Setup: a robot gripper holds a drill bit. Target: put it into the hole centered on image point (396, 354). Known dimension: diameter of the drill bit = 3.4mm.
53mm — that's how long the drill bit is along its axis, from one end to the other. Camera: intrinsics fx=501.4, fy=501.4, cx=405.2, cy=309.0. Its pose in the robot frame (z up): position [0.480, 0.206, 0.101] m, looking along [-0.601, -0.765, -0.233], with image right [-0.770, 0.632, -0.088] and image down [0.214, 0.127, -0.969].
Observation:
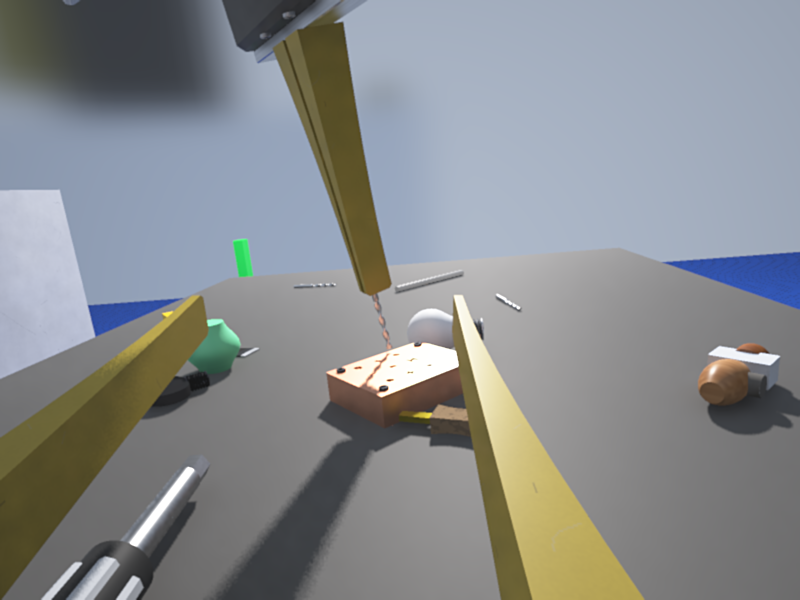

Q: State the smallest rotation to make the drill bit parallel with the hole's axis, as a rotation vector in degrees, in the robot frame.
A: [2, -12, 0]
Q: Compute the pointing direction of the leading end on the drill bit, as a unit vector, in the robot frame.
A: [-0.21, -0.03, -0.98]
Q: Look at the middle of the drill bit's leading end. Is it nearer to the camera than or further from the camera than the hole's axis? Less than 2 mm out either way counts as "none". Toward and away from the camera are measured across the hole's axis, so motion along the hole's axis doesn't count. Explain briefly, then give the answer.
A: Leading end at (389, 348), hole at (396, 354)
Gap along the axis ≈ 2.1 mm
Pushed straight in, it lands at (389, 351)
Its miss has a component of 3.5 px further from the camera
Scale that way ≈ 0.58 px/mm
Offset = 3.5 / 0.58 = 6.0 mm
Final answer: Further
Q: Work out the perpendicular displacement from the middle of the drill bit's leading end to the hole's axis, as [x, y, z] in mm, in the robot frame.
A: [1.0, 6.9, 0.0]
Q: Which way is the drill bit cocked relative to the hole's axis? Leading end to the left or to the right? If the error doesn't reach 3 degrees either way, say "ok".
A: Right
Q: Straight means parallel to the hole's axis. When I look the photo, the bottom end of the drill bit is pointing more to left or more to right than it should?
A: right
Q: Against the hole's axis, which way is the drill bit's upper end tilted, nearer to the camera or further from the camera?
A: Nearer
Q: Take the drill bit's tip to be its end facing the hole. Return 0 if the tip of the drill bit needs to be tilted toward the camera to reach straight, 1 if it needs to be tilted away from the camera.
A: 0
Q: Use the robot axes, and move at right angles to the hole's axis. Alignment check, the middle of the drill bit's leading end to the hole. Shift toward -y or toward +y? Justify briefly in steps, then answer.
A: Move to the right ≈ 3.2 mm, along [-0.81, 0.59, 0.00]
Move further from the camera ≈ -6.1 mm, along [-0.59, -0.81, 0.00]
y: 3.2 × 0.59 + -6.1 × -0.81 = 6.8 mm
Final answer: +y
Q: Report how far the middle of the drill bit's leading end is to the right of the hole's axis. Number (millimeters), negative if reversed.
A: -3.2
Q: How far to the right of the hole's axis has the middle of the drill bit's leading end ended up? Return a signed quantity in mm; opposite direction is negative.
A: -3.2
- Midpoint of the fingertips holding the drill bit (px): (376, 290)
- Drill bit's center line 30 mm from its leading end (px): (375, 298)
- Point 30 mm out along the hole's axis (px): (390, 300)
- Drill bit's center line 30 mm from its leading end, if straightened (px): (384, 295)
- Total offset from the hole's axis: 6.9 mm
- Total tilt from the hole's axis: 12 degrees
